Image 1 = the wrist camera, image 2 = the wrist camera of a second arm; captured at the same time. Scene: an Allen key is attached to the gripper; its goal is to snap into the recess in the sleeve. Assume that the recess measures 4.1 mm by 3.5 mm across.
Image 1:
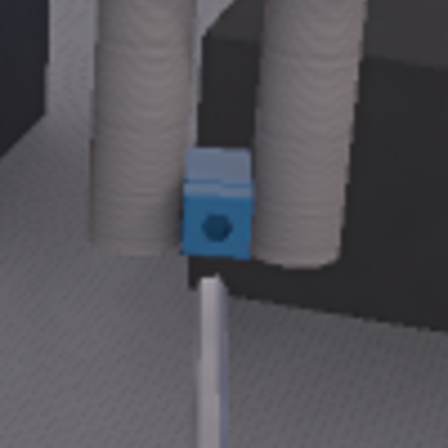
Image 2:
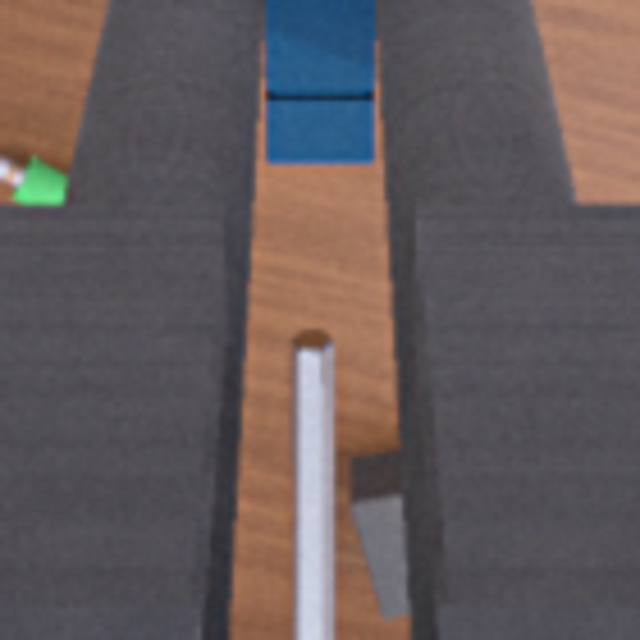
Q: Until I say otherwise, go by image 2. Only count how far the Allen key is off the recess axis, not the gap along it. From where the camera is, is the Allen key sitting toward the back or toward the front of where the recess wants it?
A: back
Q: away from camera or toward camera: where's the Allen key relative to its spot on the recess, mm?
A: away from camera, 1.7 mm
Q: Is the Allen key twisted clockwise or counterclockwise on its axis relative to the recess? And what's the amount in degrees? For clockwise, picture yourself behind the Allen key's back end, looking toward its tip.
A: Unclear from this view: somewhere between 17 deg clockwise and 20 deg counterclockwise. I'd look again from closer, or from another side.
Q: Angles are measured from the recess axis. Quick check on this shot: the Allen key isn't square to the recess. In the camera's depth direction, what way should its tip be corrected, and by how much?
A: Away from the camera, 3°
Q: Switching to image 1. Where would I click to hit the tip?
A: (210, 288)
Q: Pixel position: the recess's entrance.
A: (216, 227)
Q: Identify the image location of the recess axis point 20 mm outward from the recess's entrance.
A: (217, 280)
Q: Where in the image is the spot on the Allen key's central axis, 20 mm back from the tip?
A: (210, 362)
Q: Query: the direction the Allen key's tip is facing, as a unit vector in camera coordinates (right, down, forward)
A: [0.00, -0.33, 0.94]
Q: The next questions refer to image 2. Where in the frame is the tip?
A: (312, 338)
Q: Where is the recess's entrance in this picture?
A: (320, 142)
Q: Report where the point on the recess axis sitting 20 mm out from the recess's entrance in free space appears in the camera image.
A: (320, 370)
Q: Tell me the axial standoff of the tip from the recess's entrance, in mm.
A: 18.2 mm
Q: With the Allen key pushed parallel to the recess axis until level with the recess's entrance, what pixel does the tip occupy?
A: (312, 133)
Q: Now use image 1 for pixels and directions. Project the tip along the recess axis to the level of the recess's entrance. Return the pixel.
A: (210, 239)
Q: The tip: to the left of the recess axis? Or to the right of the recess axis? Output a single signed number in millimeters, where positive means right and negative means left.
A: -0.7
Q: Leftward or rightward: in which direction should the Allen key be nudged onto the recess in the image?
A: Rightward
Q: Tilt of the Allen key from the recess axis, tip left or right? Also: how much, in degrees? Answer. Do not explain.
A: 0 deg
